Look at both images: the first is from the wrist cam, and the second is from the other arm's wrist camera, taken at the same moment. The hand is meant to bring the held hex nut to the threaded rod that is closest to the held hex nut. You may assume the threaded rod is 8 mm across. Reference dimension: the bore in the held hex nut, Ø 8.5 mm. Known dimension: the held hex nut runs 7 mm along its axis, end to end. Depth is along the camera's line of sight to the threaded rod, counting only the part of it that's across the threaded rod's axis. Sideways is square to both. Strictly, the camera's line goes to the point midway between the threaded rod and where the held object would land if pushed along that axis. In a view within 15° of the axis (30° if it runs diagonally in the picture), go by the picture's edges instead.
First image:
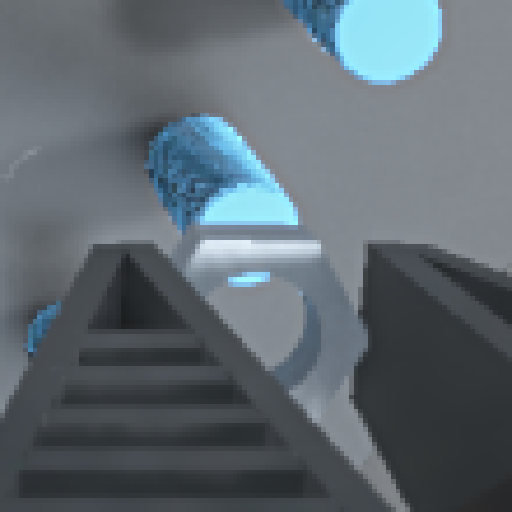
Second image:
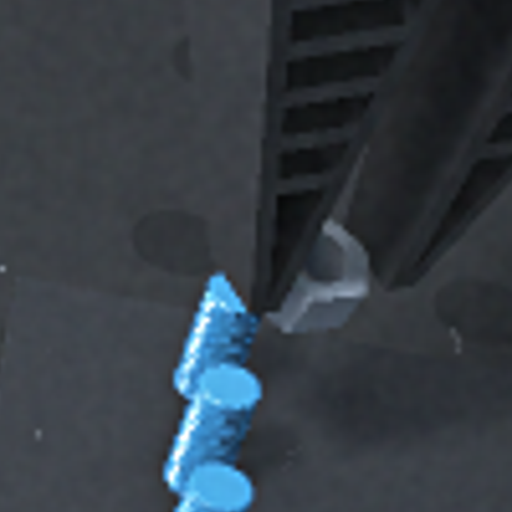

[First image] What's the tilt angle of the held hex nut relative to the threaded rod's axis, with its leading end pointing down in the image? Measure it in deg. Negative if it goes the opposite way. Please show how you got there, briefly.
Leading end at [241, 316]
10 mm back along its center line: [263, 348]
If it were straight, that would be at [277, 371]
The difference has a component of 22.4 px up in the image
At about 14.58 px/mm, that's 22.4 / 14.58 = 1.5 mm
Its rear end leans asin(1.5 / 10) = 9° that way, so its leading end points down in the image
Answer: 9

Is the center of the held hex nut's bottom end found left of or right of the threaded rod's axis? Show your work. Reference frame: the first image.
Leading end at [241, 316], threaded rod at [246, 235]
Gap along the axis ≈ 15.4 mm
Pushed straight on, it lands at [193, 240]
Its miss has a component of 52.4 px left
Scale that way ≈ 13.59 px/mm
Offset = 52.4 / 13.59 = 3.9 mm
Answer: Left
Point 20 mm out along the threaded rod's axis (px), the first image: [316, 335]
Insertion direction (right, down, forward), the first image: [0.00, -0.35, 0.94]
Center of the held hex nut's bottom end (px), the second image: [291, 290]
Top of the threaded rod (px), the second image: [230, 385]
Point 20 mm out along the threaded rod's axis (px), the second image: [274, 270]
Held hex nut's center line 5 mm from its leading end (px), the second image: [309, 265]
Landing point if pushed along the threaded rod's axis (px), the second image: [256, 377]
